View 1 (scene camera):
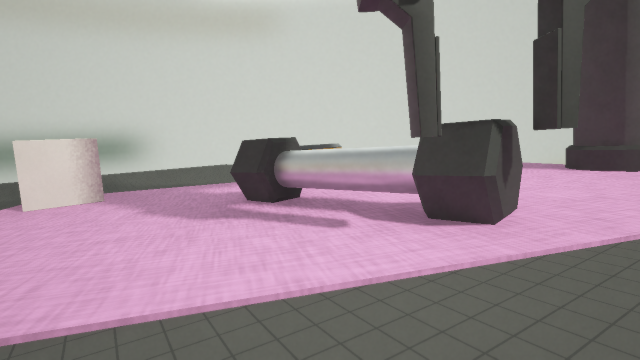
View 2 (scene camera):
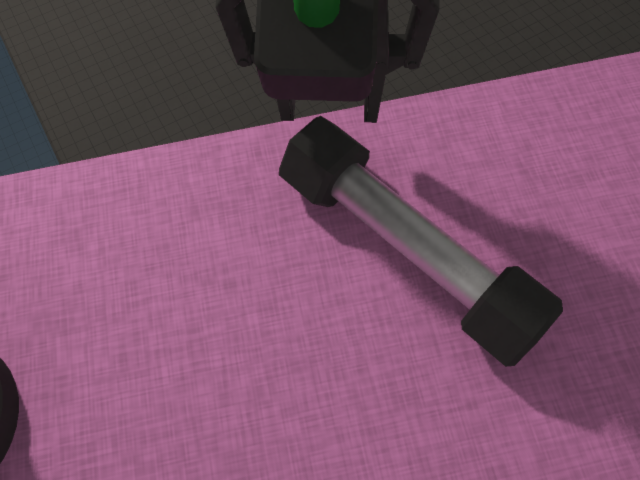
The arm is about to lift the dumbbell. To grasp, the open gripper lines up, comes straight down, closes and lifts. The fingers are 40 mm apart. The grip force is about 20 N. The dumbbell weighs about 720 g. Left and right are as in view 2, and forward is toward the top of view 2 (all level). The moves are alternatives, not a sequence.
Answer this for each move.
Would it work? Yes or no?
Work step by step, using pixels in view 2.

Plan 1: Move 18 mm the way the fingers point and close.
Open fingertips: [296, 129] and [362, 130]
Their height above the table: 18 mm
Way in: clear.
The fingers overlap it by 22 mm from their tips.
They meet a corner or a slope.
That's too steep for friction to hold.
Answer: No

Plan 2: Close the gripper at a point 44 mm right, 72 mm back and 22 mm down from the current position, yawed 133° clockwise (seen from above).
Open fingertips: [385, 264] and [433, 217]
Their height above the table: 15 mm
Way in: clear.
The fingers overlap it by 18 mm from their tips.
Width at the pads: 24 mm
Once gripped, the pads press on it head-on.
Weight: about 720 g
Center of mass: [412, 233], 0 mm horizontally from the middle of where it's gripped
The pads can hold that.
Answer: Yes

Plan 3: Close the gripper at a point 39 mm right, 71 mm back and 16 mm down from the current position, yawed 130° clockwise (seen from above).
Open fingertips: [378, 259] and [424, 209]
Their height above the table: 20 mm
Way in: clear.
The fingers overlap it by 13 mm from their tips.
Width at the pads: 24 mm
Once gripped, the pads press on it head-on.
Weight: about 720 g
Center of mass: [412, 233], 4 mm horizontally from the middle of where it's gripped
The pads can hold that.
Answer: Yes
